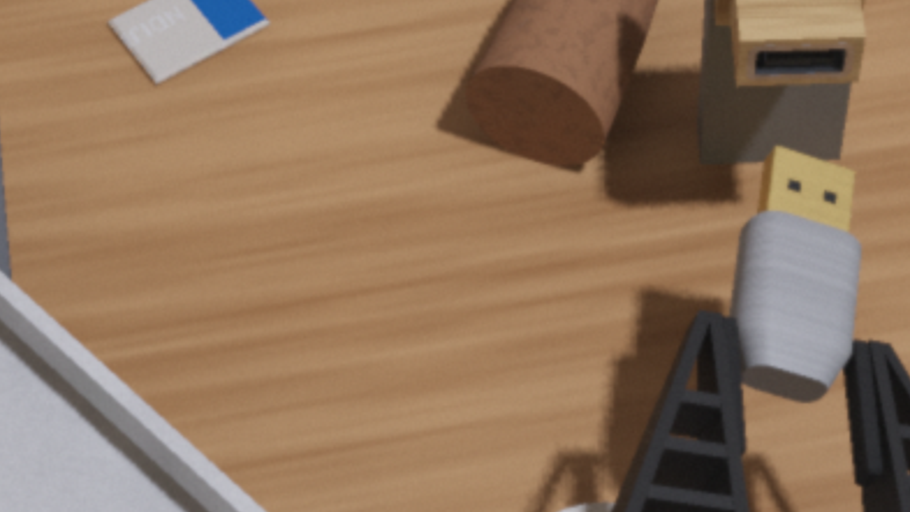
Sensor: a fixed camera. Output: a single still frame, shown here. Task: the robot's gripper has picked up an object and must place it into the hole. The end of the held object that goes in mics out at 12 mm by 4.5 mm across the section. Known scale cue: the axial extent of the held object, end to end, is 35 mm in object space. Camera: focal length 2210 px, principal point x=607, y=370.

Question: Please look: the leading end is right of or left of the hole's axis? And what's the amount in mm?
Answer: 0 mm
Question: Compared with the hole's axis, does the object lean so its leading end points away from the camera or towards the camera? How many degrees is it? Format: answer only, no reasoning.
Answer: Towards, 0.6°
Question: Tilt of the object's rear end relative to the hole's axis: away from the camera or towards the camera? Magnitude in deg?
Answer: Away, 0.6°
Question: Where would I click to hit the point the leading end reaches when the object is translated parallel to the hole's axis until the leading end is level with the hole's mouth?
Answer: x=798, y=71
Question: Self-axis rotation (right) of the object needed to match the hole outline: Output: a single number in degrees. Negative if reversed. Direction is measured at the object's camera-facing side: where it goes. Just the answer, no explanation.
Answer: -19.1
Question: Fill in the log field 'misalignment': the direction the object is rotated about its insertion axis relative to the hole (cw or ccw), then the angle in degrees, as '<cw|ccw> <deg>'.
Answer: cw 19.1
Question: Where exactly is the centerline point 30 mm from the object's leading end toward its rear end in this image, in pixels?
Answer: x=787, y=352
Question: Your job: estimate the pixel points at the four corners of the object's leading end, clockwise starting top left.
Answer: x=775, y=144, x=856, y=170, x=842, y=186, x=763, y=160
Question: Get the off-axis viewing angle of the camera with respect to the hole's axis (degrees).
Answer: 50.9°
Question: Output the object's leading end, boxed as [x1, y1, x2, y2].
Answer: [763, 144, 856, 186]
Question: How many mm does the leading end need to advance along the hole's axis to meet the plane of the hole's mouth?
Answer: 17 mm
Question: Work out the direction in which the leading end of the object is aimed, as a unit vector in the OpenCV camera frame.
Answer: [0.14, -0.86, 0.49]
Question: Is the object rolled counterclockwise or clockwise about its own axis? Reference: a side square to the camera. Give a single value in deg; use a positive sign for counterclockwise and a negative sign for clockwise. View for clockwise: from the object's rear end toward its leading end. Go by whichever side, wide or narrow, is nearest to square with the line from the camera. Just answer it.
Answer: -19.9
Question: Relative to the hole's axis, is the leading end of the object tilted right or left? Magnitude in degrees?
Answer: Right, 10.7°
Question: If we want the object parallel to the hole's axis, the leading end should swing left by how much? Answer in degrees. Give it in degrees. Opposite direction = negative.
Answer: 10.7
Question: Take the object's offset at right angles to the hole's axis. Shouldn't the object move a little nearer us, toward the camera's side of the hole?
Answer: Yes
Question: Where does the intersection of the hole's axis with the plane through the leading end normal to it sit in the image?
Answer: x=811, y=156
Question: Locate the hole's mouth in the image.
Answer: x=800, y=61
